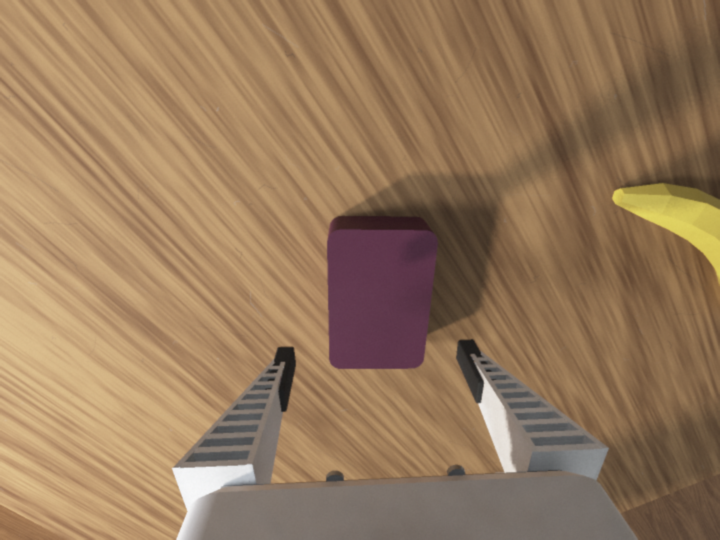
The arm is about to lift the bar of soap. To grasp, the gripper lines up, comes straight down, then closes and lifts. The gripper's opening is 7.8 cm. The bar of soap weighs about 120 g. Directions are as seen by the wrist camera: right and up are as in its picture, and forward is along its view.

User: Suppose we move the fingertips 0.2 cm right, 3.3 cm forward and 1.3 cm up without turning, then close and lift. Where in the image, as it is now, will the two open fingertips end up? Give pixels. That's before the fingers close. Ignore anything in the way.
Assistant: [308, 319] and [443, 314]

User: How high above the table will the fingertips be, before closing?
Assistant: 3.3 cm

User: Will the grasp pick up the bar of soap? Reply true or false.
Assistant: false

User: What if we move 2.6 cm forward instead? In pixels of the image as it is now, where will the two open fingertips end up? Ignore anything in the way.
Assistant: [304, 344] and [443, 338]

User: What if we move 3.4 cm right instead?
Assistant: [365, 355] and [526, 349]

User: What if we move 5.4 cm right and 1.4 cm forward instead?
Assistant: [403, 349] and [551, 343]

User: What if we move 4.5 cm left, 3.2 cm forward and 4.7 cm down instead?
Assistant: [226, 424] and [362, 418]
